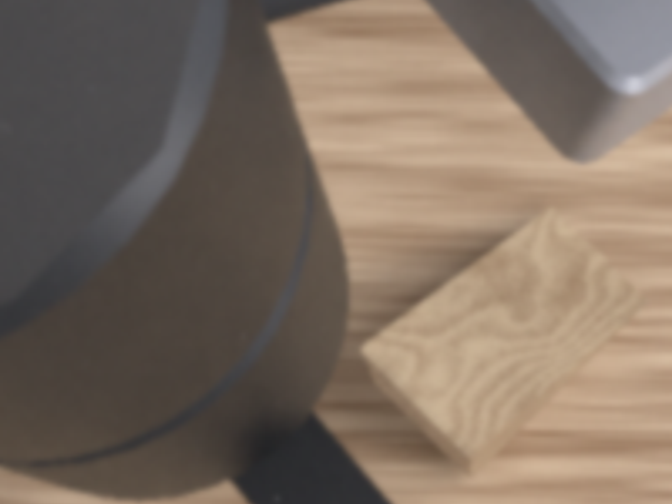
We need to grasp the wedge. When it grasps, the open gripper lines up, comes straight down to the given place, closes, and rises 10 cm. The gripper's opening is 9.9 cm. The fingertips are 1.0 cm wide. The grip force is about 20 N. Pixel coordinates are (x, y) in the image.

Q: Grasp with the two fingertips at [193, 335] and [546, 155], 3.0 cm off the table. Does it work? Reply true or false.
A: false
